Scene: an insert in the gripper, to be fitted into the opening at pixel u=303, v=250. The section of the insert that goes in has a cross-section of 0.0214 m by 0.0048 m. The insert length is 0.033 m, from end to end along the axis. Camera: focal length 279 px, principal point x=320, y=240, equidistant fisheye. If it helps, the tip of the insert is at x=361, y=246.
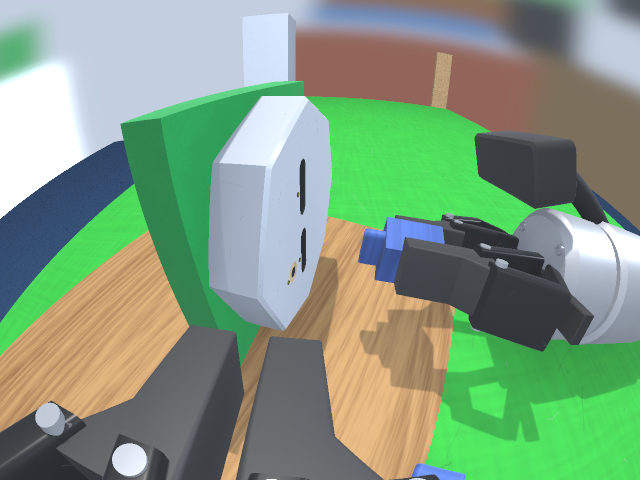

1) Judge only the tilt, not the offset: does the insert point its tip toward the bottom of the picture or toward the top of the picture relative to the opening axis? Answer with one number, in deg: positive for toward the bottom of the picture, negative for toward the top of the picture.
0
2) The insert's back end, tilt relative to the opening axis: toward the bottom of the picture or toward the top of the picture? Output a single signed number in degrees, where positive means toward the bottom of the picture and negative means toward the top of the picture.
0
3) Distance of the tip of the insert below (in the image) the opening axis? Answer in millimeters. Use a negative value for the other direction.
-6
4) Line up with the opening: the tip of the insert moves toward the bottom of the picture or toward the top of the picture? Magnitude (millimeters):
6 mm down
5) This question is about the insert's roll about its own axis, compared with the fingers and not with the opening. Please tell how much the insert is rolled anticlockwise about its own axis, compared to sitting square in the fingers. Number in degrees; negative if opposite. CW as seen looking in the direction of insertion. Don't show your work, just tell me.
32
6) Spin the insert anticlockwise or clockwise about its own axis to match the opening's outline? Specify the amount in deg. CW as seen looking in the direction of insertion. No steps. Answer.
16 degrees clockwise
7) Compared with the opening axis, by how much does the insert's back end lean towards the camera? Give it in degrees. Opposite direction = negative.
-5
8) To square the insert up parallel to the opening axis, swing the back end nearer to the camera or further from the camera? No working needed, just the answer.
Nearer
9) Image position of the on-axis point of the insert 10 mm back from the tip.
x=384, y=250
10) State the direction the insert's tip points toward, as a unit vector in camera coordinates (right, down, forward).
[-0.98, -0.16, 0.10]
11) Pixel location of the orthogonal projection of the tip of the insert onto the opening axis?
x=359, y=260
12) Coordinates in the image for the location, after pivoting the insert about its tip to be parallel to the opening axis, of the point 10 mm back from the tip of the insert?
x=384, y=250
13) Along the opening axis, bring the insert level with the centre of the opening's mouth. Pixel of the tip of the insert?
x=303, y=236
